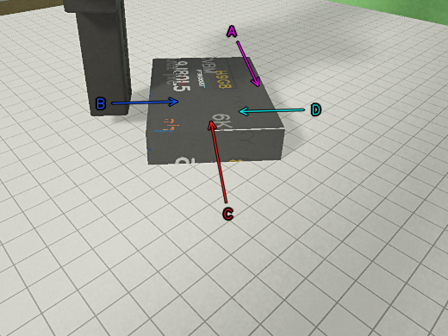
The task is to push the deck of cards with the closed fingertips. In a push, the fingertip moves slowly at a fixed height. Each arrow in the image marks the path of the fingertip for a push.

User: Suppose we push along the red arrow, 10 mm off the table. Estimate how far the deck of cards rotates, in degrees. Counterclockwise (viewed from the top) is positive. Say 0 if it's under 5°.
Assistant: 0
